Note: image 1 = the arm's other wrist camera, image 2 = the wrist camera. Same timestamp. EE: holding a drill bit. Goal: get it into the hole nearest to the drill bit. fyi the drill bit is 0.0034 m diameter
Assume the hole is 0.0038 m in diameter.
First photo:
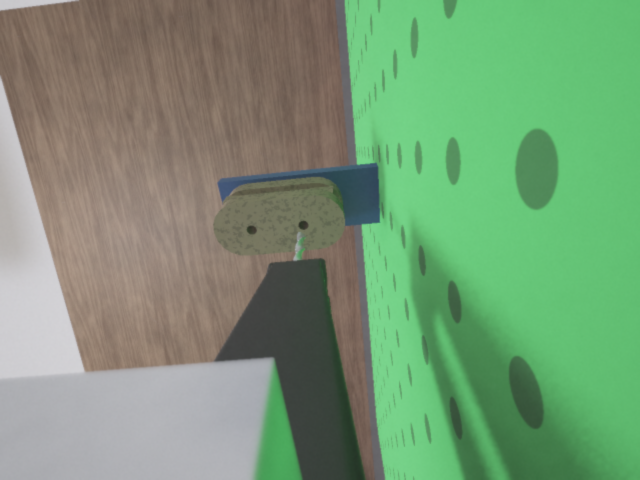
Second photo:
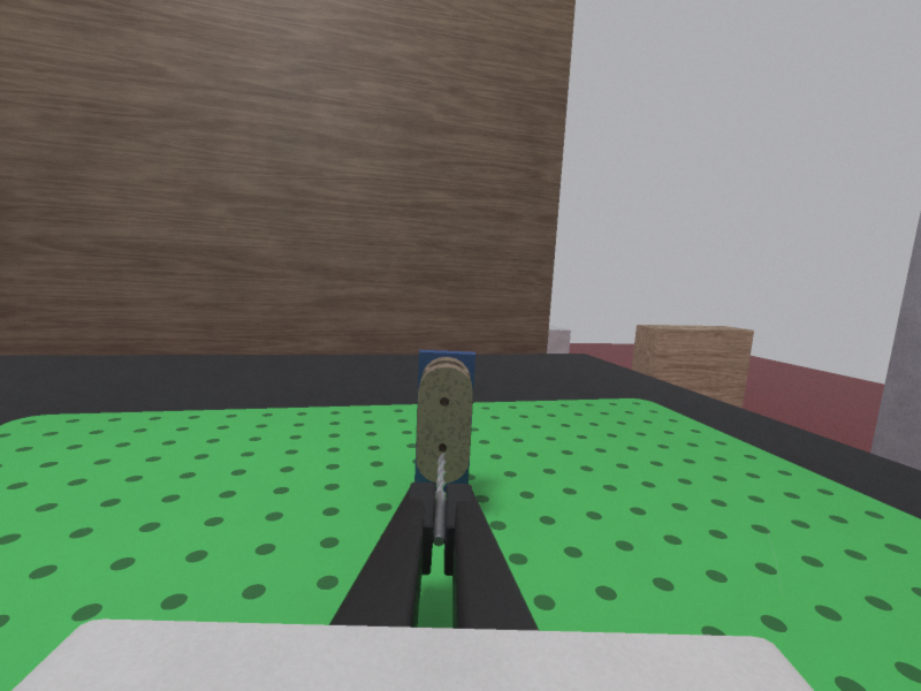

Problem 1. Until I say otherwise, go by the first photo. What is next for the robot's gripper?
It's lined up and straight, so slide it straight in.
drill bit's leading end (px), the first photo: [302, 234]
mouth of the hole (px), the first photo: [303, 225]
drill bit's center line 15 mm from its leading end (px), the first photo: [299, 256]
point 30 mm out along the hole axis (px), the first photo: [298, 267]
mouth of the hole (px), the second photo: [442, 447]
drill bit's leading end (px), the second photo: [442, 456]
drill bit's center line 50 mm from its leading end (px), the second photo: [439, 527]
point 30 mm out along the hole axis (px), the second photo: [440, 481]
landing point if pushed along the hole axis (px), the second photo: [442, 447]
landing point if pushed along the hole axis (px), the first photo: [303, 224]
